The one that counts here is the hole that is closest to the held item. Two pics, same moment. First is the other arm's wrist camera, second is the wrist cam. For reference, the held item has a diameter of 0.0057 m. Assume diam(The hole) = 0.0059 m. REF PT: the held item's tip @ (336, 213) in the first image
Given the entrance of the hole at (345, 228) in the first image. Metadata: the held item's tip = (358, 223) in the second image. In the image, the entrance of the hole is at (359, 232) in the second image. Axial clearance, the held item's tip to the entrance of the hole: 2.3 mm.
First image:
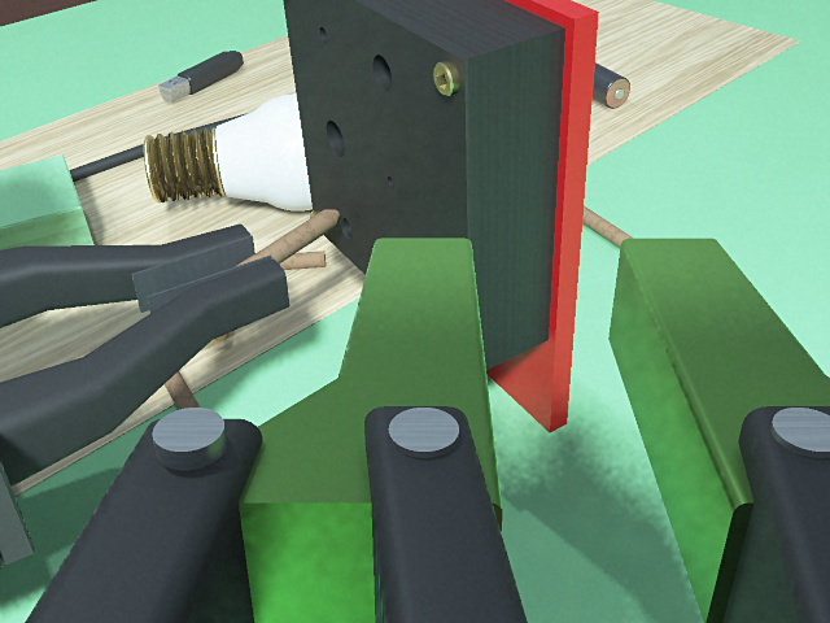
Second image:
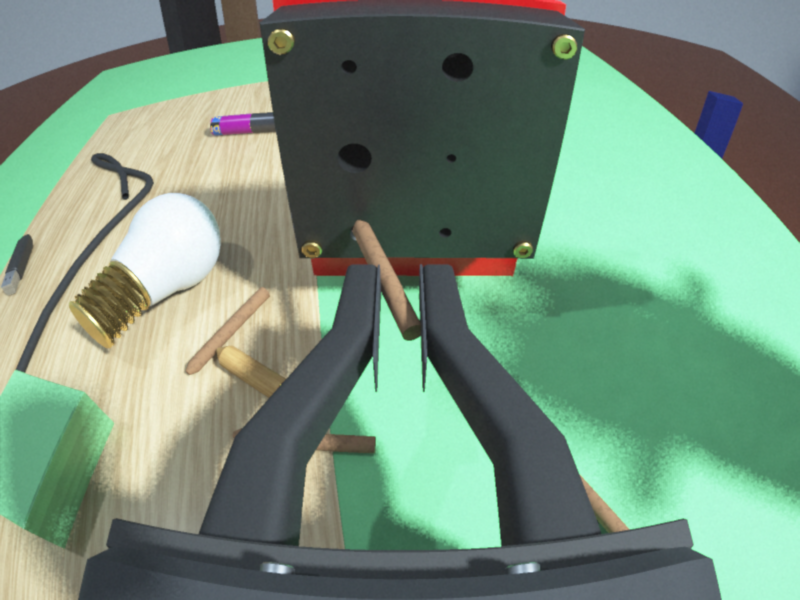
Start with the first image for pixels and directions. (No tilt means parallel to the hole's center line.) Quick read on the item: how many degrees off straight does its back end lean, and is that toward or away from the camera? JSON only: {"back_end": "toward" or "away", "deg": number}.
{"back_end": "toward", "deg": 17}
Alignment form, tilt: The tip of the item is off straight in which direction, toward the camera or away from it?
The tip is off straight by 17° away from the camera.
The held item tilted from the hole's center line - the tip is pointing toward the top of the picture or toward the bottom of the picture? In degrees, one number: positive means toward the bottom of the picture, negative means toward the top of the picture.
-10
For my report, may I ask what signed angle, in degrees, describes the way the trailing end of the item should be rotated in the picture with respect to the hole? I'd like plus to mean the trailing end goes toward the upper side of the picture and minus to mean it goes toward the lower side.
+10°
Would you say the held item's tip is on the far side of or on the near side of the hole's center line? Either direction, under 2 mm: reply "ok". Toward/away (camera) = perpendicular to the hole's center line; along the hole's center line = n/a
Near side
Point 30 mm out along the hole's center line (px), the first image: (248, 265)
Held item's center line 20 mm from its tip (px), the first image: (286, 246)
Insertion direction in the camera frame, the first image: [0.84, -0.37, 0.39]
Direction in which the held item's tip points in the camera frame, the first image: [0.61, -0.50, 0.62]
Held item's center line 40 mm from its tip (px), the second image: (402, 310)
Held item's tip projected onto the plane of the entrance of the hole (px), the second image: (358, 219)
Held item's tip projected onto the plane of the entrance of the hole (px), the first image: (343, 211)
